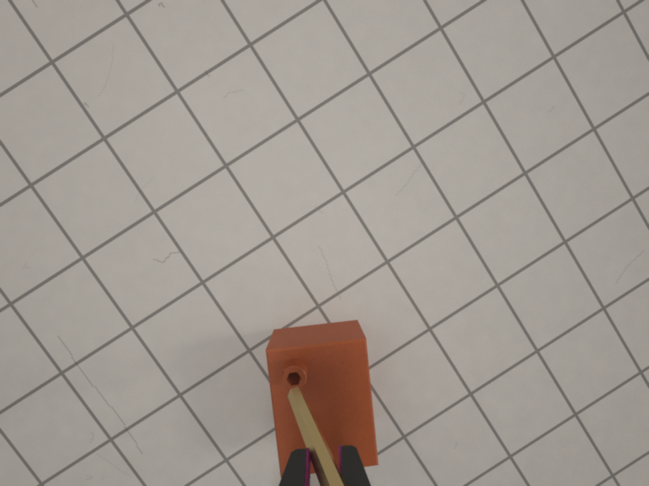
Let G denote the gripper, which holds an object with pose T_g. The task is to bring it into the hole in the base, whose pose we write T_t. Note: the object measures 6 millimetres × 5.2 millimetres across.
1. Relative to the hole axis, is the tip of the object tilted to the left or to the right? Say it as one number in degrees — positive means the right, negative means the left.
-16

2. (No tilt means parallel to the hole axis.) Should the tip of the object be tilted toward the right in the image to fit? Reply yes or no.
yes

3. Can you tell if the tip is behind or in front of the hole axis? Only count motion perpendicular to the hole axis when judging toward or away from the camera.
behind

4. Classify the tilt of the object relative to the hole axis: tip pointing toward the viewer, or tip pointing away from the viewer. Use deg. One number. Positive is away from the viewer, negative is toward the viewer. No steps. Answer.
6

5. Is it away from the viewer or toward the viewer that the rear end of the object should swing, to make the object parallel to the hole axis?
away

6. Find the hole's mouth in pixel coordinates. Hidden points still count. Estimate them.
(293, 378)

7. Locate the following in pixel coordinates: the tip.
(294, 393)

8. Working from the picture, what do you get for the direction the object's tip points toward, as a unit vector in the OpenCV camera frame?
[-0.31, 0.01, 0.95]

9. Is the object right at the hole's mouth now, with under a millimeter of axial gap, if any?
no

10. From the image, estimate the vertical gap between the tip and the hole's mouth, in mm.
9 mm

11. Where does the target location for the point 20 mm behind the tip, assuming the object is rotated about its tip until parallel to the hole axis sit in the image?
(290, 429)

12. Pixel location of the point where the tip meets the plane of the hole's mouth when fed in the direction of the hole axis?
(296, 380)
